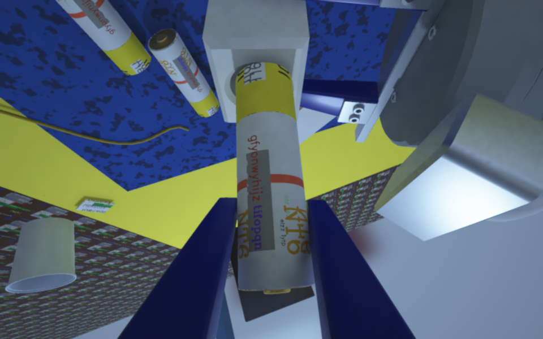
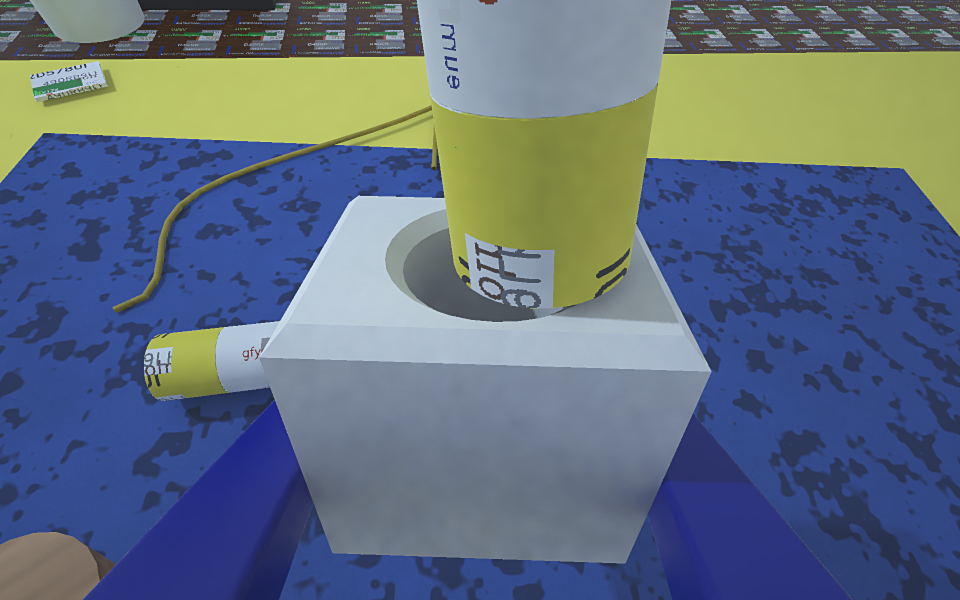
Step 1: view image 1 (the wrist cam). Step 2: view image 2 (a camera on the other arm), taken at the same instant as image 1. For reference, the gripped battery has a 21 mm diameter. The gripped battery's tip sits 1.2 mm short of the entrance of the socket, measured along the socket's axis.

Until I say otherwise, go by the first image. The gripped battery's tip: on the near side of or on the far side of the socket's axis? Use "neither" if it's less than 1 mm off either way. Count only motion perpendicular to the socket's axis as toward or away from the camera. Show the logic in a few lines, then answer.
The first image: tip at (263,82), socket at (259,90)
The second image: tip at (539,253), socket at (494,251)
Let g be the gap along the axis, d the offset away from the first image's camera, and s the offset to the right in the first image
s ≈ 1.7 mm
In the first image it looks -3.0 mm out along the axis: 0.73 g + 0.69 d - 0.01 s = -3.0
In the second image it looks 5.5 mm across the axis (right is positive): -1.0 d - 0.03 s = 5.5
Solving: g = 1.2 mm, d = -5.6 mm
Final answer: near side

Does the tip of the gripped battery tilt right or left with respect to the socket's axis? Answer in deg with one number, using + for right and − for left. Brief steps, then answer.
Tip at (263,82)
50 mm back along its center line: (272,214)
If it were straight, that would be at (263,211)
The difference has a component of 9.7 px right
At about 3.39 px/mm, that's 9.7 / 3.39 = 2.9 mm
Its rear end leans asin(2.9 / 50) = 3° that way, so its tip points left
Final answer: -3

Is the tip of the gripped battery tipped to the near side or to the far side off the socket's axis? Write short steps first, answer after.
If it were straight, the gripped battery would be seen about 45° from end-on
It's seen about 50° from end-on
Its rear end leans 50 - 45 = 5° to the far side, so its tip points to the near side
Final answer: near side
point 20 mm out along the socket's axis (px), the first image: (258,132)
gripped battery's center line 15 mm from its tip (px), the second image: (540,130)
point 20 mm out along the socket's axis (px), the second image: (501,81)
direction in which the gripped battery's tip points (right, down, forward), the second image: [0.08, 0.77, 0.63]
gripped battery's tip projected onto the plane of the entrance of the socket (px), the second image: (539,261)
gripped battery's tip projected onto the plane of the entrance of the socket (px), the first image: (263,79)

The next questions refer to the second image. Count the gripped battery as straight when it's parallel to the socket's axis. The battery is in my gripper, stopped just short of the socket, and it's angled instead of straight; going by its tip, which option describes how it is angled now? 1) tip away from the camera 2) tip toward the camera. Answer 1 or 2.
1

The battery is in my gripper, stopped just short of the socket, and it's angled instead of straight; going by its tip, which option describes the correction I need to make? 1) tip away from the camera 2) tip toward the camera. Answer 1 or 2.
2
